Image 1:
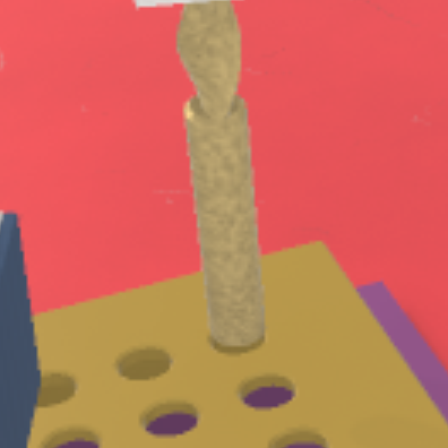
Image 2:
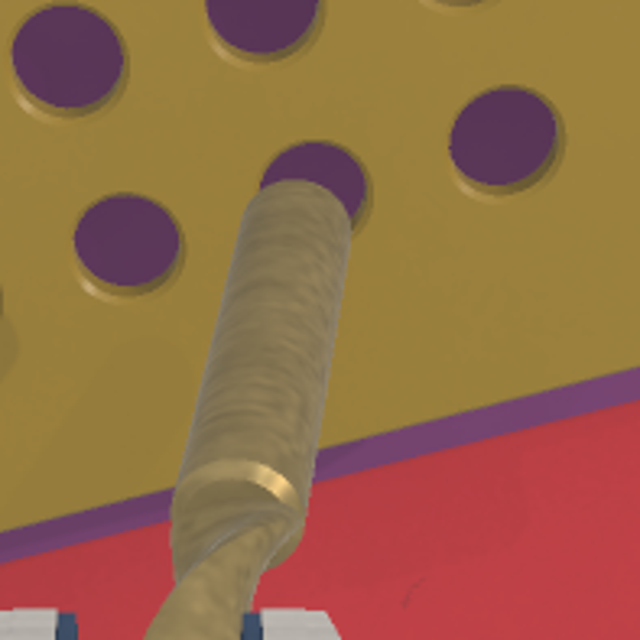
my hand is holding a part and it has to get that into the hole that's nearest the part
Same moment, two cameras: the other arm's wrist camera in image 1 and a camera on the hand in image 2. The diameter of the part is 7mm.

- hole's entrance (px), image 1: (267, 389)
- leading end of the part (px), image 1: (238, 331)
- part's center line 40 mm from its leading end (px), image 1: (210, 64)
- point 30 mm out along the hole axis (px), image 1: (240, 191)
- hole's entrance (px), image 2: (313, 198)
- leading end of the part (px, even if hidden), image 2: (296, 227)
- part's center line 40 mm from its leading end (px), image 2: (224, 581)
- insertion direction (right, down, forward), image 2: [-0.03, -0.63, 0.78]
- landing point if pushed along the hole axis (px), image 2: (289, 160)
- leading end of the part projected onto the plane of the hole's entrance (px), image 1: (247, 399)
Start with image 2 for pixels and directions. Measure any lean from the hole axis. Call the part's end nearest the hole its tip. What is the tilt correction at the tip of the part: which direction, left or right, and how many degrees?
Left, 8°
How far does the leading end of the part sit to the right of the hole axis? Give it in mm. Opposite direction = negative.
-1.3
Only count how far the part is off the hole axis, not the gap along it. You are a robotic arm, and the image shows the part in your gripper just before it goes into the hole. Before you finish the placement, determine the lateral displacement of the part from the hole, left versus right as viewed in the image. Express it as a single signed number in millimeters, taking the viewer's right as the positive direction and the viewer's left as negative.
-1.3 mm
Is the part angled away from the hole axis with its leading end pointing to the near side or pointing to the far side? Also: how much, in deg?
near side, 1°
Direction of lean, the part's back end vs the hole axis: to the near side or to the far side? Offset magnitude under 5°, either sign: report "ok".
ok
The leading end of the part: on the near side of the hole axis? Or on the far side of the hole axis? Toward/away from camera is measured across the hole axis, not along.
near side
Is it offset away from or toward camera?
Toward
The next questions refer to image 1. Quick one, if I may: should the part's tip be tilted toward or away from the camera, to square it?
Toward
